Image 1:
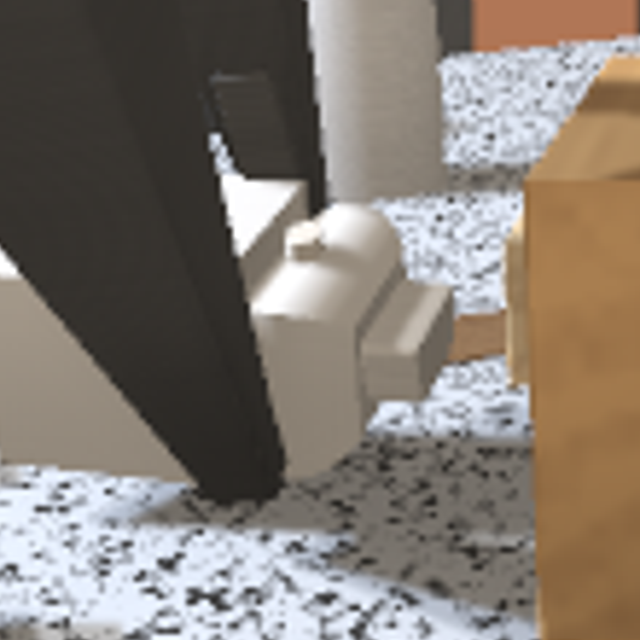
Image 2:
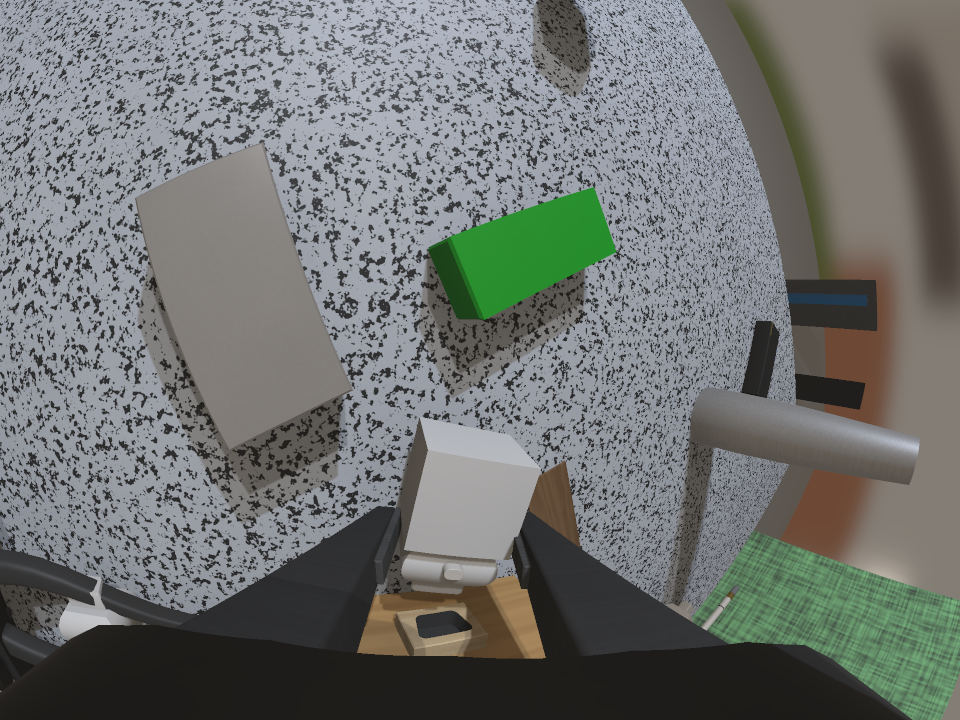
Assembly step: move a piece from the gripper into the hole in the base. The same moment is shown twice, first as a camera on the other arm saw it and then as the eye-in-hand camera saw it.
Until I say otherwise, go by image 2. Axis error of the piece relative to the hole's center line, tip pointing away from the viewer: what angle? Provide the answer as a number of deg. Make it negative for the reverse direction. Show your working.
Tip at x=434, y=583
50 mm back along its center line: x=473, y=447
If it were straight, that would be at x=453, y=441
The difference has a component of 1.9 px toward the viewer
At about 0.92 px/mm, that's 1.9 / 0.92 = 2.1 mm
Its tail end leans asin(2.1 / 50) = 2° that way, so its tip points away from the viewer
Final answer: 2
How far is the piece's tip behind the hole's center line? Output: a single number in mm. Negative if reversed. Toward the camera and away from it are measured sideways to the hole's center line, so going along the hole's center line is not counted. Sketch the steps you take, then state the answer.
Image 2: tip at x=434, y=583, hole at x=441, y=623
Image 1: tip at x=437, y=347, hole at x=521, y=283
Let g be the gap along the axis, d the offset away from image 2's camera, and s the offset to the right in image 2
s ≈ -3.8 mm
In image 2 it looks 13.2 mm out along the axis: 0.74 g + 0.67 d + 0.01 s = 13.2
In image 1 it looks 10.6 mm out along the axis: 0.99 g - 0.11 d - 0.12 s = 10.6
Solving: g = 11.1 mm, d = 7.5 mm
Final answer: 7.5
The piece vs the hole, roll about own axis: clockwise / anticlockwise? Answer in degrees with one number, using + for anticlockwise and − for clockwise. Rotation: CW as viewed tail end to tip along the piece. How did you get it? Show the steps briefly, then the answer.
Across its tip, its midline runs from x=411, y=581 to x=457, y=585
Matched to the hole, that would run from x=412, y=584 to x=456, y=582
So it's rolled about 14° clockwise
Final answer: -14
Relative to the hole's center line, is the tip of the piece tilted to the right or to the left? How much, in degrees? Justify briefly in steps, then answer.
Tip at x=434, y=583
50 mm back along its center line: x=473, y=447
If it were straight, that would be at x=453, y=441
The difference has a component of 20.5 px to the right
At about 3.55 px/mm, that's 20.5 / 3.55 = 5.8 mm
Its tail end leans asin(5.8 / 50) = 7° that way, so its tip points to the left
Final answer: 7 deg left
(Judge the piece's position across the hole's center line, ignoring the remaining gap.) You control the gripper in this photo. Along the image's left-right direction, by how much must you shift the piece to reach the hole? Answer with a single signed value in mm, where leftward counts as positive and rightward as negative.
-3.8 mm
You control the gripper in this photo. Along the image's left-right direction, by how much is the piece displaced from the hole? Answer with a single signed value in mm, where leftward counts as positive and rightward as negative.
+3.8 mm
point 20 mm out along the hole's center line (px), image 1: x=364, y=285
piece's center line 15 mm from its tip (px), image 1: x=323, y=335
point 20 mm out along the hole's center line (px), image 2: x=448, y=577
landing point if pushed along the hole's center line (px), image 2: x=431, y=608
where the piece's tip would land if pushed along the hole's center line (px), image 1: x=523, y=346
